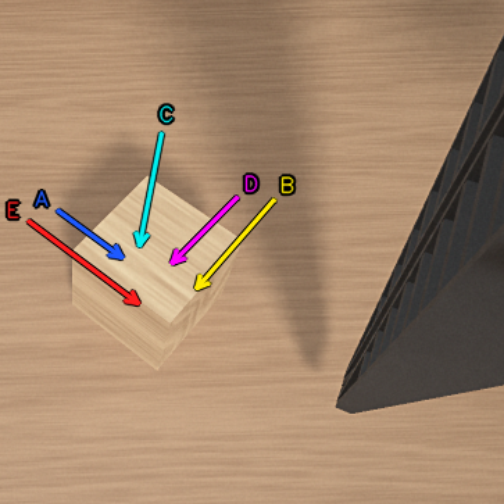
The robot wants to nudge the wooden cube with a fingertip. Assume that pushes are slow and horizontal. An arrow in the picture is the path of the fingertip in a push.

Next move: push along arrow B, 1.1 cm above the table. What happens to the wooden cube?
It slides, and turns clockwise by about 35° (seen from above).
